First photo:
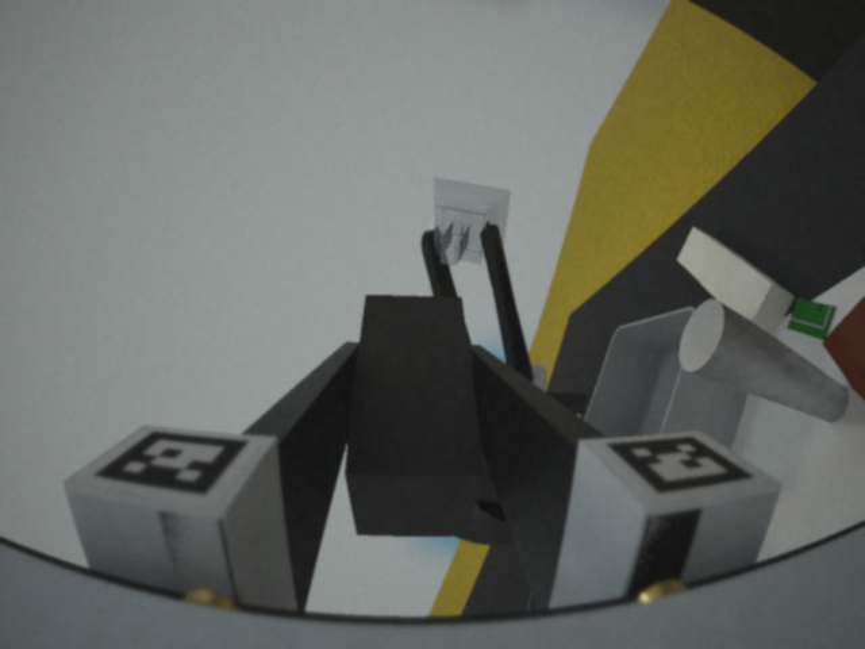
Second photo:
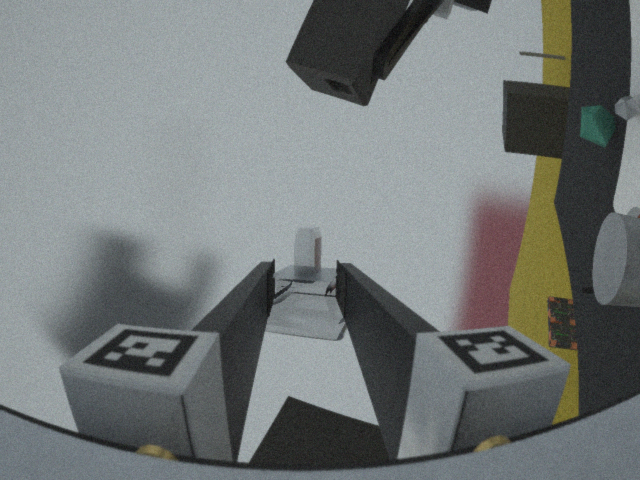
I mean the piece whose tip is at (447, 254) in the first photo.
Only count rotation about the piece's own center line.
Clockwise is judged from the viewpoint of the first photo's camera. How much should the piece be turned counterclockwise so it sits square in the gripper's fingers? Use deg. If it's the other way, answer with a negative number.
17.3
